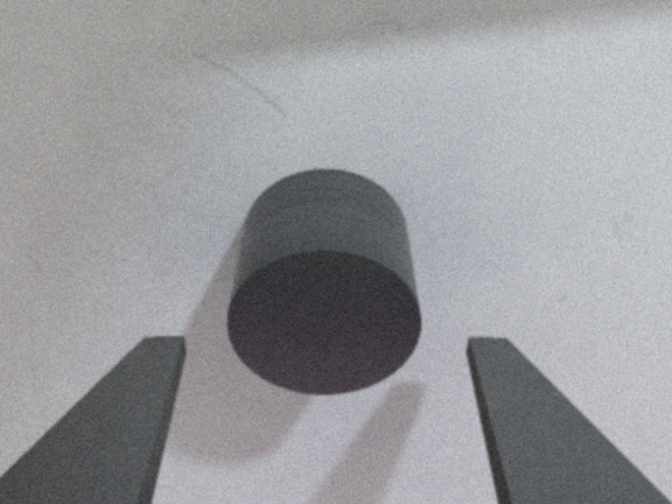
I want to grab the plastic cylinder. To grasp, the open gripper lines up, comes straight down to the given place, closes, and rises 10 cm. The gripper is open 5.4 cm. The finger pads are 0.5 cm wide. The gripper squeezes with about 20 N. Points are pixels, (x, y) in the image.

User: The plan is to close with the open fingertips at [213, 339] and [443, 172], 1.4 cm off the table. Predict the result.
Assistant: It's held firmly, and lifts cleanly.
